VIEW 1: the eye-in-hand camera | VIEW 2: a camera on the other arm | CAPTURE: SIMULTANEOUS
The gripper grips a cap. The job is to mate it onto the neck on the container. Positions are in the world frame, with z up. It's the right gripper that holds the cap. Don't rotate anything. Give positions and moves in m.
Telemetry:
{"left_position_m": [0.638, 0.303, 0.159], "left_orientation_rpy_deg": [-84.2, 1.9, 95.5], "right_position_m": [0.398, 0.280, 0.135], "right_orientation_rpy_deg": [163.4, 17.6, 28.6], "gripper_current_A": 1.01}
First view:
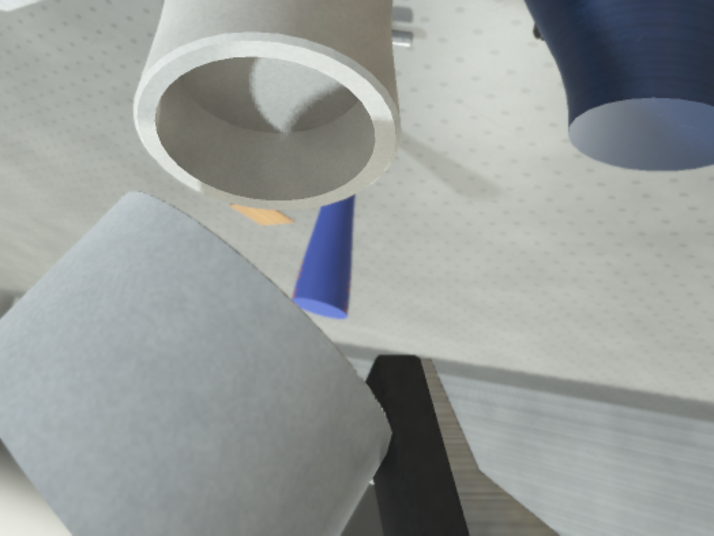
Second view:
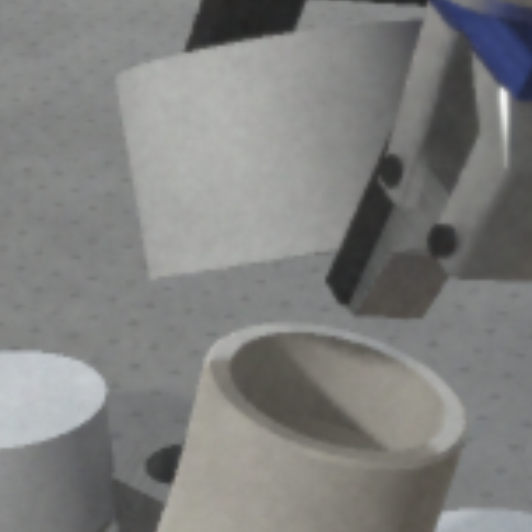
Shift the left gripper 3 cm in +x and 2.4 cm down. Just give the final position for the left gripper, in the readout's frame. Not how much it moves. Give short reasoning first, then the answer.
Now at [0.638, 0.303, 0.159]
Move by [0.030, 0.000, -0.024]
x: 0.638 + 0.030 = 0.668
y: 0.303 + 0.000 = 0.303
z: 0.159 - 0.024 = 0.135
Final answer: [0.668, 0.303, 0.135]
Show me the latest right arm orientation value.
[163.4, 17.6, 28.6]
